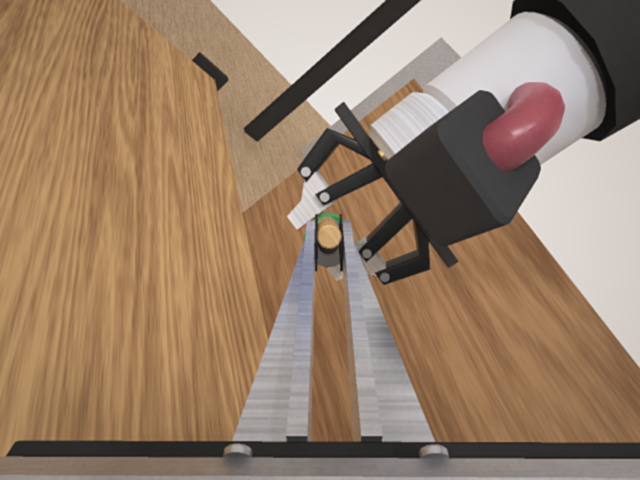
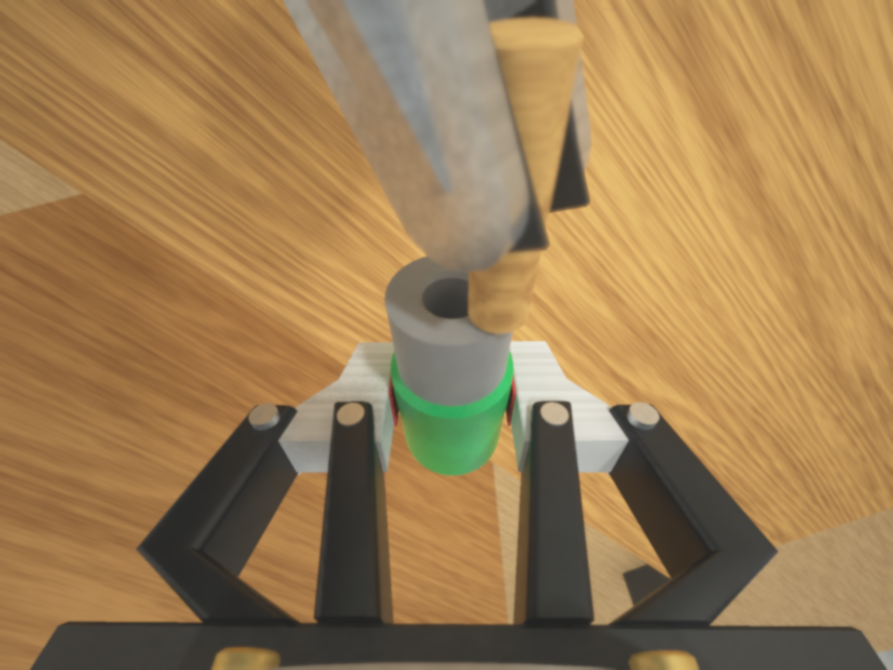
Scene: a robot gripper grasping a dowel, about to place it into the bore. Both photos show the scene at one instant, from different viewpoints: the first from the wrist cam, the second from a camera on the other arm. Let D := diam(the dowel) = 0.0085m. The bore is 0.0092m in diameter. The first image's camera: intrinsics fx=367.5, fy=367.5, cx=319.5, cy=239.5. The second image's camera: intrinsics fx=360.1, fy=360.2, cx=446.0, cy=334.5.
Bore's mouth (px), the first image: (328, 244)
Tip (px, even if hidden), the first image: (327, 226)
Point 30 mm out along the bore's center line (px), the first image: (329, 256)
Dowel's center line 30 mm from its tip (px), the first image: (329, 236)
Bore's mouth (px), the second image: (451, 293)
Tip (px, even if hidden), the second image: (497, 313)
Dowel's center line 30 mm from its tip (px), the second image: (524, 53)
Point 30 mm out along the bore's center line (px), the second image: (450, 45)
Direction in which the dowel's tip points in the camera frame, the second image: [0.04, 0.65, 0.76]
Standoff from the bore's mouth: 0.2 mm
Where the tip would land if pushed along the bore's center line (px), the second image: (497, 314)
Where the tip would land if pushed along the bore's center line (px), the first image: (327, 226)

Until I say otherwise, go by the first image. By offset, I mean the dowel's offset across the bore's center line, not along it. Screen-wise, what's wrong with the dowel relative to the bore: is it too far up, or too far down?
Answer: It's too far up on the screen.

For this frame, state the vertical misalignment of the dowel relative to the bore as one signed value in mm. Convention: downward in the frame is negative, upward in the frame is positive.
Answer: +8.1 mm

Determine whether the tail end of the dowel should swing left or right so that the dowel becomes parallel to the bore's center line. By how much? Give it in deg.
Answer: Left, 0.5°

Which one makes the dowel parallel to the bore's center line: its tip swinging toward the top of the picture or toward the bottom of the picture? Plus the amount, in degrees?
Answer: Down, 1.2°

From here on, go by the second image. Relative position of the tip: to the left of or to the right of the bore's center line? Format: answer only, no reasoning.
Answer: Right

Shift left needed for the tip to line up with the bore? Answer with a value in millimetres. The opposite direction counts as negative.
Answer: +7.0
